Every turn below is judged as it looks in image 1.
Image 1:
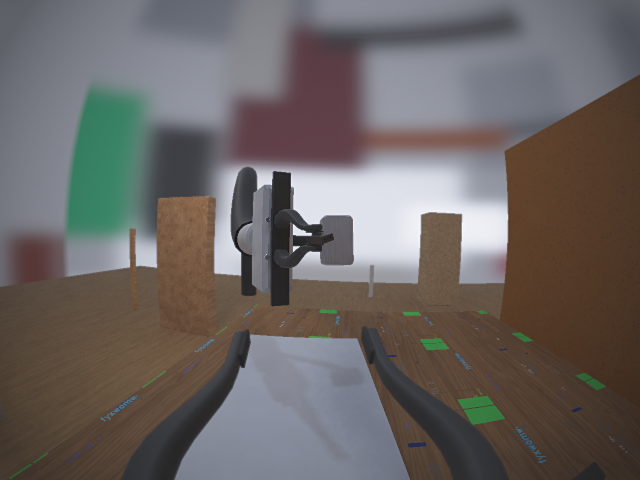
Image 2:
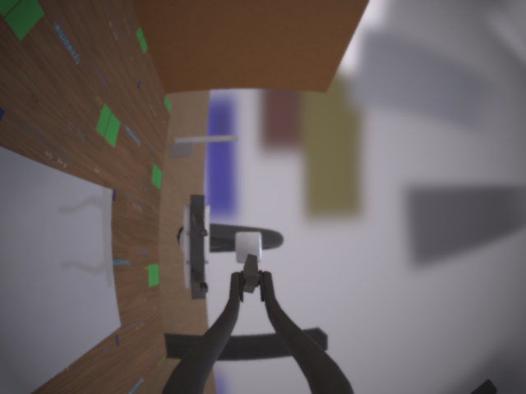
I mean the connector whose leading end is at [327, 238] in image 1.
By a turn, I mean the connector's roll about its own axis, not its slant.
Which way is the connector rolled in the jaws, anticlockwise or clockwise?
Anticlockwise

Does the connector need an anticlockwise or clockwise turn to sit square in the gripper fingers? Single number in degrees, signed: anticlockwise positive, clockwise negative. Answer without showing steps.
-19
